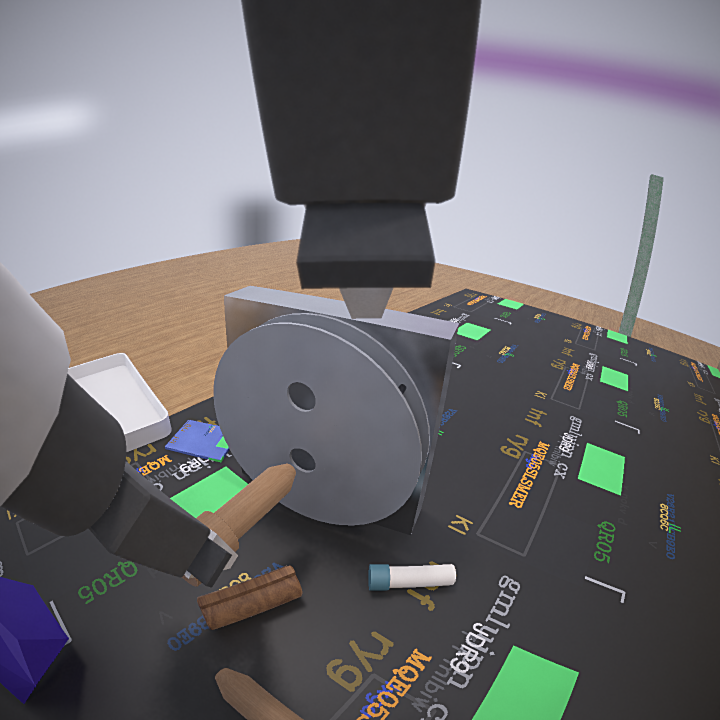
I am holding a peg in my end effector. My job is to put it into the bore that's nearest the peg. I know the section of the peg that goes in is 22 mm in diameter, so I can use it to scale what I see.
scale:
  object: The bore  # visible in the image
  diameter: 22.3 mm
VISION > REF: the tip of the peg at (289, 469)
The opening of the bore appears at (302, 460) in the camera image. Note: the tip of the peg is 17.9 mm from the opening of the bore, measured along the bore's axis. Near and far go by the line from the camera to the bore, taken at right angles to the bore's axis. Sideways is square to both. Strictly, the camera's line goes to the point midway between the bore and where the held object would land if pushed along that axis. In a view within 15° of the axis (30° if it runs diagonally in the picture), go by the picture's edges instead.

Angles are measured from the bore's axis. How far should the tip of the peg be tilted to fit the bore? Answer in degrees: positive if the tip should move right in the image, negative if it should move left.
-5.6°

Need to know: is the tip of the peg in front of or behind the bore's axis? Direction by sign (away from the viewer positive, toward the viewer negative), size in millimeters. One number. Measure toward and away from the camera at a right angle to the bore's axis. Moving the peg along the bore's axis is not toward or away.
-3.9
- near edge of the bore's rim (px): (308, 453)
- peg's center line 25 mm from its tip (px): (267, 489)
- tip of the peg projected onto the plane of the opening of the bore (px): (302, 456)
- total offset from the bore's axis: 4.5 mm
